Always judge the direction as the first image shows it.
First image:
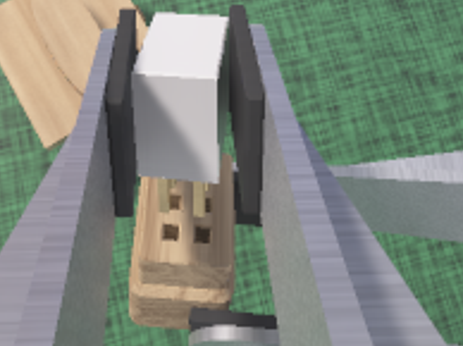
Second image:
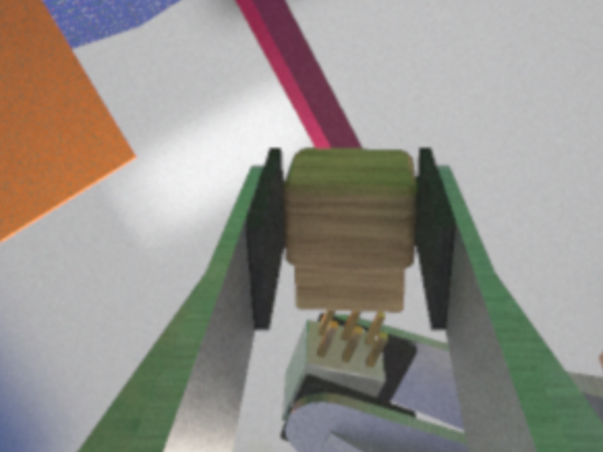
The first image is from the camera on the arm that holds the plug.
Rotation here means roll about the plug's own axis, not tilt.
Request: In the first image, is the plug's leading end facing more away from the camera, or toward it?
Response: Away

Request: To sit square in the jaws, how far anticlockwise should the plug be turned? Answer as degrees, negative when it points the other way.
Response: 9.8

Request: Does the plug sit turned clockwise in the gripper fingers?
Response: Yes
